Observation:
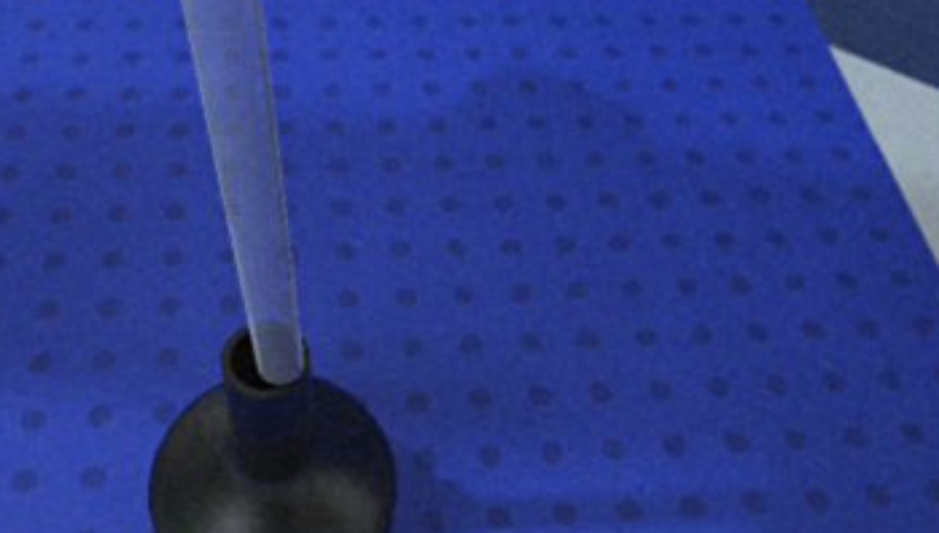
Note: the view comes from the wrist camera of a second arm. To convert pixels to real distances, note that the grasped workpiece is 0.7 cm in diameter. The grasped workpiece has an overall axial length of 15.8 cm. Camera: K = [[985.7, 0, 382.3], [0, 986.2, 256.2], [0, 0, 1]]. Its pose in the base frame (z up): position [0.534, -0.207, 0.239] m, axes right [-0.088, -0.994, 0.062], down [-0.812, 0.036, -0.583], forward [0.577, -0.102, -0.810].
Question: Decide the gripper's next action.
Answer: Swing the grasped workpiece's top 3 degrees right and 3 degrees away from the camera, pivoting on its tip. Shift the grasped workpiece 2.2 mm left and 1.7 mm away from the camera. Then push it straight in.
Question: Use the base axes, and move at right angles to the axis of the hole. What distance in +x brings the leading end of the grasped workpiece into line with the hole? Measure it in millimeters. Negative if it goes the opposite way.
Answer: 1.6
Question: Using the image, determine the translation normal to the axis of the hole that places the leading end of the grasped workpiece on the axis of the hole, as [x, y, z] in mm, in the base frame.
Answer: [1.6, 2.3, 0.0]
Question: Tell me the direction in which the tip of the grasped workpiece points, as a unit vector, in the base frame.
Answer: [0.05, -0.05, -1.00]
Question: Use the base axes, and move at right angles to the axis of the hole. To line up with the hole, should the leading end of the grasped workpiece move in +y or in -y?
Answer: +y
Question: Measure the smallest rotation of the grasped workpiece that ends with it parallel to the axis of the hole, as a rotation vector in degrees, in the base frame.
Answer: [3, 3, 0]
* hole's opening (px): [265, 358]
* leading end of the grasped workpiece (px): [280, 363]
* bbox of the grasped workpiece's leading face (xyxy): [257, 342, 303, 384]
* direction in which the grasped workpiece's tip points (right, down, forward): [-0.02, 0.54, 0.84]
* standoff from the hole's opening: 1.2 mm
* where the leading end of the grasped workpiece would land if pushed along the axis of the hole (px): [281, 367]
